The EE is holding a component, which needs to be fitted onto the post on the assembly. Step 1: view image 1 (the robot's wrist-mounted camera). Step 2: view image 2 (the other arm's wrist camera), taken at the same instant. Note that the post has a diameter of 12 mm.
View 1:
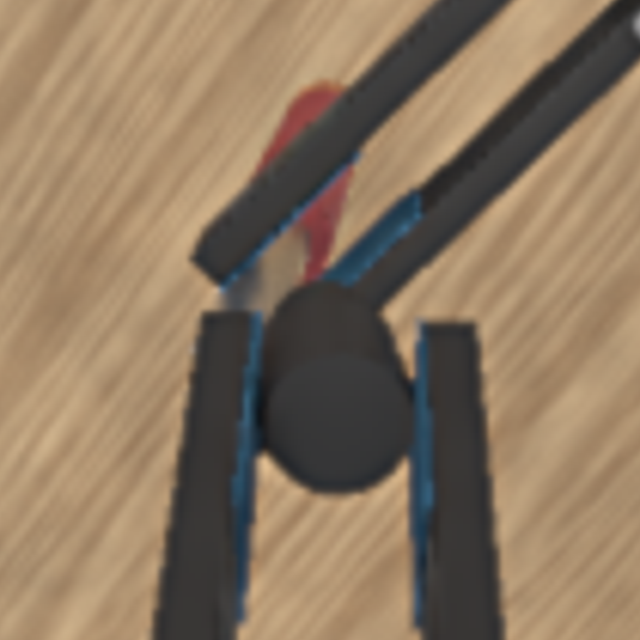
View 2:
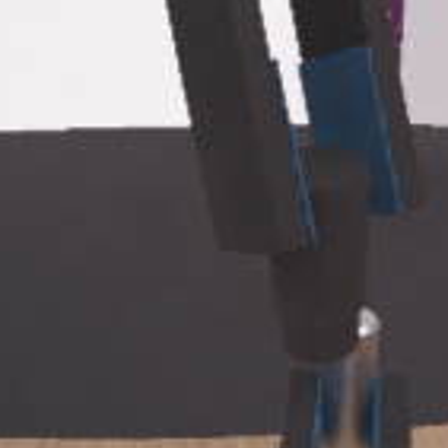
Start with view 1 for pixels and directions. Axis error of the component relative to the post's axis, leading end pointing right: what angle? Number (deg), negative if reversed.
-5.8

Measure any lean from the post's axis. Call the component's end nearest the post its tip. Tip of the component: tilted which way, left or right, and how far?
5.8° to the left

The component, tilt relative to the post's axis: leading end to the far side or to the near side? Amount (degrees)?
Far side, 7.1°

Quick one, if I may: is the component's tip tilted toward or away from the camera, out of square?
Away

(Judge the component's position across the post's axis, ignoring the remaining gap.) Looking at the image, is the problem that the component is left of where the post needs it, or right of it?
It's right of it.

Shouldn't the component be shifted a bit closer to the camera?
No
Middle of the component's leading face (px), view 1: [323, 335]
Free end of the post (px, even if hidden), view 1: [232, 356]
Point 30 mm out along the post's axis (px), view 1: [198, 445]
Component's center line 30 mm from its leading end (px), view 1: [335, 403]
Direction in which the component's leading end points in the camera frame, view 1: [-0.11, -0.11, 0.99]
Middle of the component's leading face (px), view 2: [319, 338]
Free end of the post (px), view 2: [352, 316]
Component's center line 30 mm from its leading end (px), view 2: [317, 208]
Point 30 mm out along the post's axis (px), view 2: [359, 185]
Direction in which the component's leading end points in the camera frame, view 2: [-0.04, 0.86, 0.51]
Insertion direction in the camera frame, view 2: [-0.07, 0.93, 0.37]
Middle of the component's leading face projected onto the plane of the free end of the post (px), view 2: [319, 344]
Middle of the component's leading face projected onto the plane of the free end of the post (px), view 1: [324, 332]
